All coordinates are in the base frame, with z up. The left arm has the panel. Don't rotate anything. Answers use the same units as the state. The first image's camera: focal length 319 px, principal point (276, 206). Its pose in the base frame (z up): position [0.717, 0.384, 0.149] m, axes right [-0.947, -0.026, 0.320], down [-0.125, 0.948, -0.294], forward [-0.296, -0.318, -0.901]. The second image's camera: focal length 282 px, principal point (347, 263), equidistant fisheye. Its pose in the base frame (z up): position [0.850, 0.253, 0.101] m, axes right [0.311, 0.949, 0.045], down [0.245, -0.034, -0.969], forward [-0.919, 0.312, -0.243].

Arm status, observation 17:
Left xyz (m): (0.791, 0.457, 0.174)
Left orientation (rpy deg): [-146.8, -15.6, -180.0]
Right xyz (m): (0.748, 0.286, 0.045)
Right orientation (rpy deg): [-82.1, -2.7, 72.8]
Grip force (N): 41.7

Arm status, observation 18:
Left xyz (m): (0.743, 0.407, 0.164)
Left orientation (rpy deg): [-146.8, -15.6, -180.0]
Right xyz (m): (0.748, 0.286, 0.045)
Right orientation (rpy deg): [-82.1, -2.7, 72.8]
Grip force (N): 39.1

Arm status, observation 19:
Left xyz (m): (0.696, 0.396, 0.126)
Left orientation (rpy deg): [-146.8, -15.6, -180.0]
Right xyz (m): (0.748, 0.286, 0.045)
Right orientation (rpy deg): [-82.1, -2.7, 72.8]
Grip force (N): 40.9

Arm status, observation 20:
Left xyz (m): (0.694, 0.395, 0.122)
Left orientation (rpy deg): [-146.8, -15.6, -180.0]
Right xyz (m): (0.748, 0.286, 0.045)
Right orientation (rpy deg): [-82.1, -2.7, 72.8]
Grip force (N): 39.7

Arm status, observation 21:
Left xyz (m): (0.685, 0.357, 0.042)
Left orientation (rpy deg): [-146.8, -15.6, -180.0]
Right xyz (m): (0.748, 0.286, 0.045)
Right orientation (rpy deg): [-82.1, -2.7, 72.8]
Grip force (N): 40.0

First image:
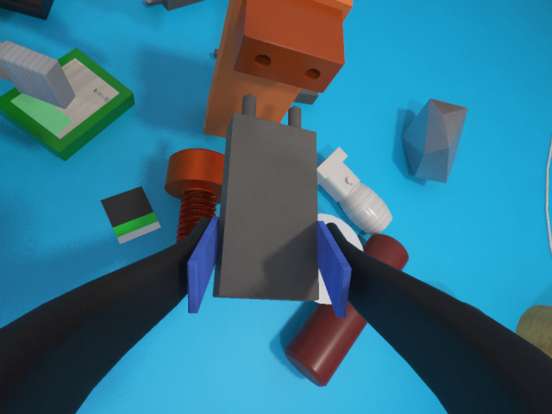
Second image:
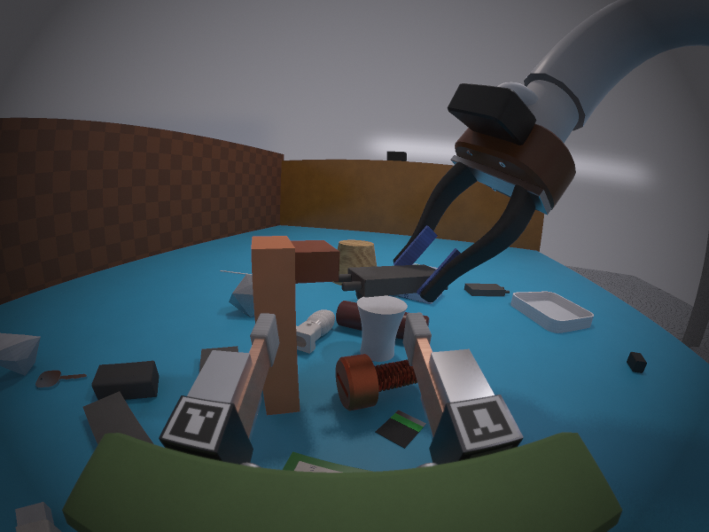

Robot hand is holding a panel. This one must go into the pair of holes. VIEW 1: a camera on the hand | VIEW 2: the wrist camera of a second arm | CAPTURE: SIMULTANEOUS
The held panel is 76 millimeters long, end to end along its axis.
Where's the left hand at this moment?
(0.685, 0.357, 0.042)
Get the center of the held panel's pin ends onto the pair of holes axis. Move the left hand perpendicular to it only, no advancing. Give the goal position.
(0.684, 0.357, 0.057)
